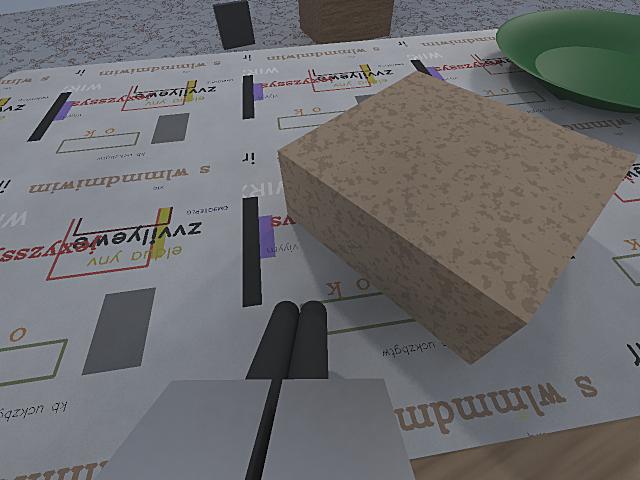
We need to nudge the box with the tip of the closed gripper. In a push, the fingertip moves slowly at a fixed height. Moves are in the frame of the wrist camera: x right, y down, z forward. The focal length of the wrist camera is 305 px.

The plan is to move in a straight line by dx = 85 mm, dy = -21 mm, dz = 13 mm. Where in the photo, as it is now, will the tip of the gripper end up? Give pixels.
(497, 269)

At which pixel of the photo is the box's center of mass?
(438, 189)

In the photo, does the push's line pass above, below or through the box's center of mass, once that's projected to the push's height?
Below it

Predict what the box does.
It slides, and turns counterclockwise by about 35° (seen from above).

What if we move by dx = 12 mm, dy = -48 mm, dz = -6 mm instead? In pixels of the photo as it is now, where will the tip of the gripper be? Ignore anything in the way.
(332, 199)

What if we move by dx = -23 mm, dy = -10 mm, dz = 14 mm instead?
(250, 293)

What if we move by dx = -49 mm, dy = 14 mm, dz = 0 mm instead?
(175, 360)

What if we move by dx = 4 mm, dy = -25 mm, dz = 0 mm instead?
(311, 262)
